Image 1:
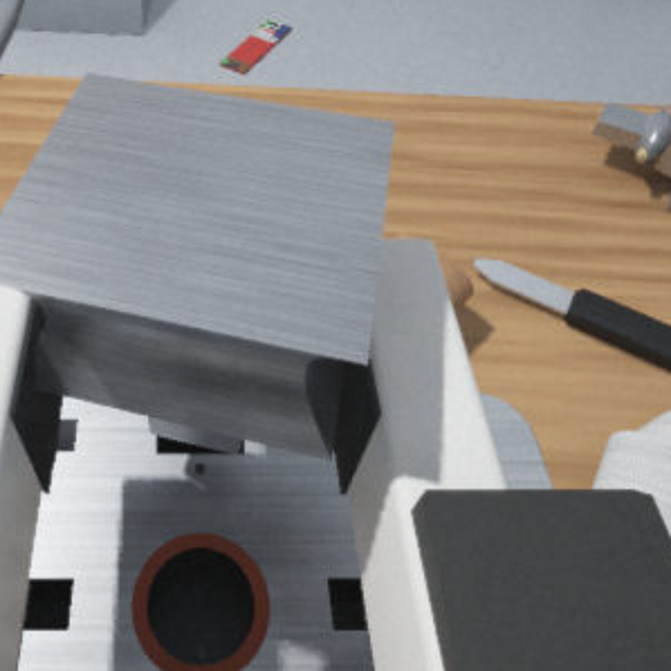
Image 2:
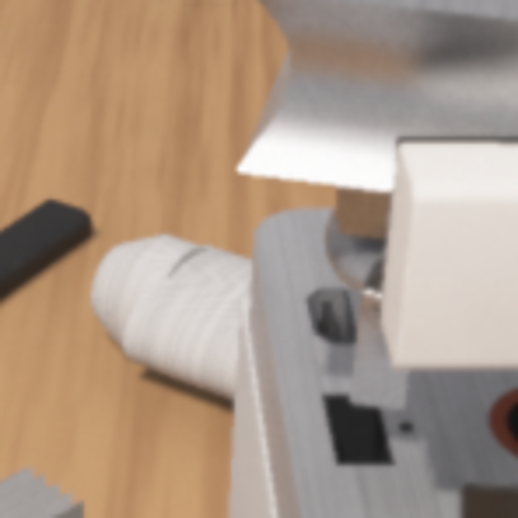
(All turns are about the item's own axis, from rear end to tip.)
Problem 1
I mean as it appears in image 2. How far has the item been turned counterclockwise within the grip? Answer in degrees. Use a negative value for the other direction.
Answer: -15
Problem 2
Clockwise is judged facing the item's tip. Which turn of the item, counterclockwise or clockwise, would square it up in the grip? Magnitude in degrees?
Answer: clockwise, 15°
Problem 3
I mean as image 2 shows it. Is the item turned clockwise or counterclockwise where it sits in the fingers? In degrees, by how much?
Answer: clockwise, 15°
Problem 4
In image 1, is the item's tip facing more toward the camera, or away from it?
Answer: away
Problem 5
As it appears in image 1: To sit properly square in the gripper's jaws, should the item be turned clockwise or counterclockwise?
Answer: counterclockwise
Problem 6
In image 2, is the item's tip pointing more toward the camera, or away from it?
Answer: away
